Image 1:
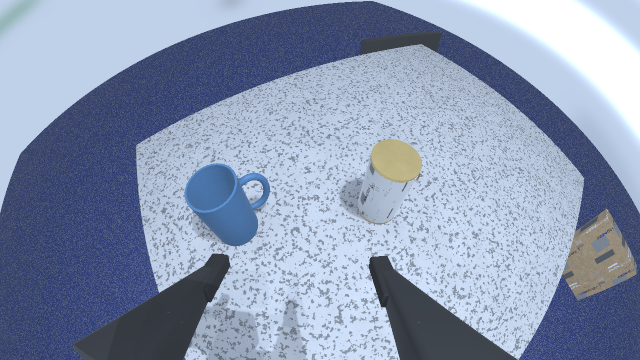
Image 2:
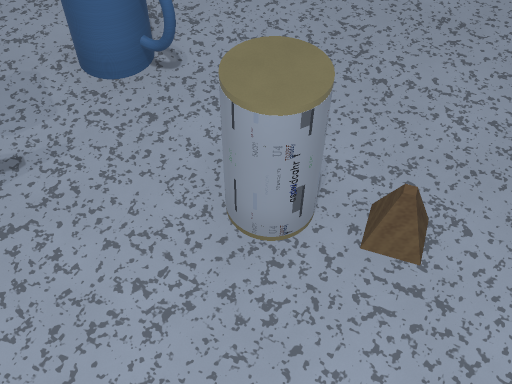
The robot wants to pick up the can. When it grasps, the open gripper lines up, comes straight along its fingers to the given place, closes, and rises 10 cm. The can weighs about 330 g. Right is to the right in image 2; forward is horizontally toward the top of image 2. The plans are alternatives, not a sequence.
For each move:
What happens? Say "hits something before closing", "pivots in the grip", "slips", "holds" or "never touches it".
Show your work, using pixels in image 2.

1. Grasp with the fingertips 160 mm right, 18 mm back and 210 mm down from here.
Open fingertips: (218, 164) and (264, 229)
Their height above the table: 9 mm
Way in: a finger hits the can at (259, 225).
Answer: hits something before closing

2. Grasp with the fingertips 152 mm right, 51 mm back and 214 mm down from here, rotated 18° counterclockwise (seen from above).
Open fingertips: (192, 207) and (265, 263)
Their height above the table: 5 mm
Way in: clear.
Between the pads: nothing. They close 15 mm to the side of it.
Answer: never touches it
